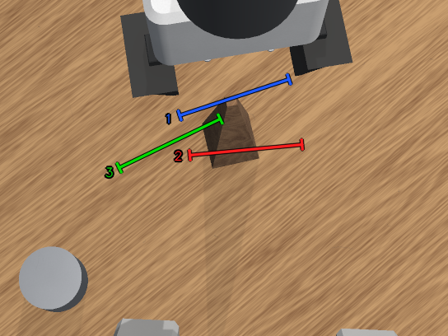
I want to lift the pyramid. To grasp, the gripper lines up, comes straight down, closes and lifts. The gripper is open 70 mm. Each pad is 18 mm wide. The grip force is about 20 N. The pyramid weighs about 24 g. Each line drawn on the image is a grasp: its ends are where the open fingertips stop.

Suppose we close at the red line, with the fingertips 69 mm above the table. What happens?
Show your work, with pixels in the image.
Open fingertips: (189, 155) and (302, 144)
Way in: clear.
Between the pads: nothing. They close 12 mm to the side of it.
Answer: The fingers miss it, and close on air.
